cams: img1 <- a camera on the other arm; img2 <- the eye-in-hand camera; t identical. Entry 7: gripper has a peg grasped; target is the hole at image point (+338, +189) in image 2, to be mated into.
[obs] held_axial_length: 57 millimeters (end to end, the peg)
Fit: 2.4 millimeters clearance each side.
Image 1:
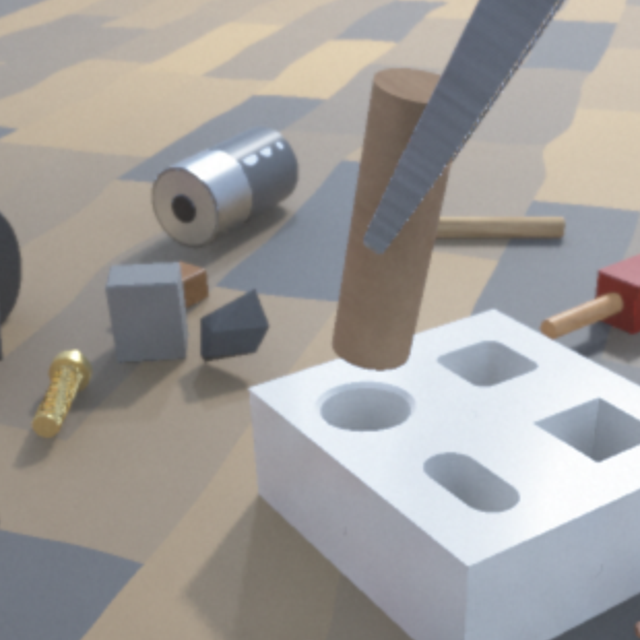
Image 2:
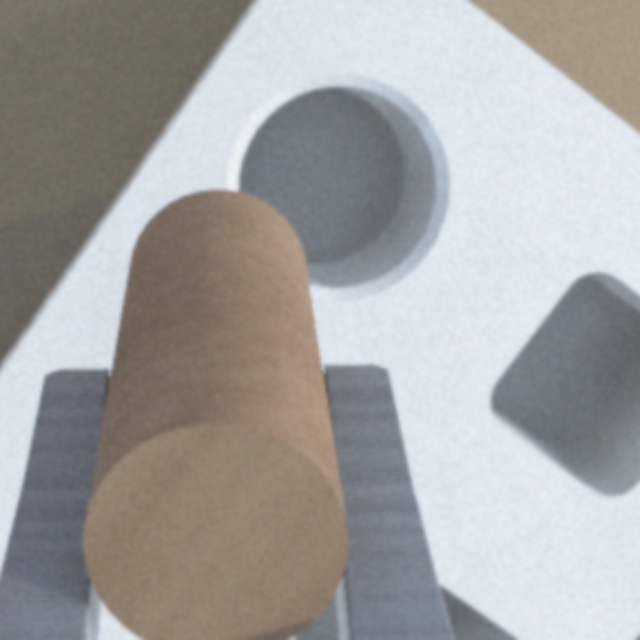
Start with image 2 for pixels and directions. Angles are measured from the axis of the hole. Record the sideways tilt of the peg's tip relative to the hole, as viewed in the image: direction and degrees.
Right, 2°
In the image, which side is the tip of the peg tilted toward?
Right
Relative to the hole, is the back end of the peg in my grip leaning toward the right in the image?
No
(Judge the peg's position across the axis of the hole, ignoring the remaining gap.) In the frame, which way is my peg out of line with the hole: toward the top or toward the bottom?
bottom
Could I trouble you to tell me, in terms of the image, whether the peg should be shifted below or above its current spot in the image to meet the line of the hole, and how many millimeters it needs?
Above, 6.8 mm
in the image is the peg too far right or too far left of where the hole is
too far left
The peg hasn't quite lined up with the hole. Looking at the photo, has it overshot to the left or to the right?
It has overshot to the left.
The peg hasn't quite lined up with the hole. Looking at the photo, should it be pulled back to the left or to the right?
It should be pulled back to the right.
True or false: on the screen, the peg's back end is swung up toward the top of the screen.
False
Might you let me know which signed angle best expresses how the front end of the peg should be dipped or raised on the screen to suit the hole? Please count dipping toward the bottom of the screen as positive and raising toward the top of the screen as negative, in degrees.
+11°
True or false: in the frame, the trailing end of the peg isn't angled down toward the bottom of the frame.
False
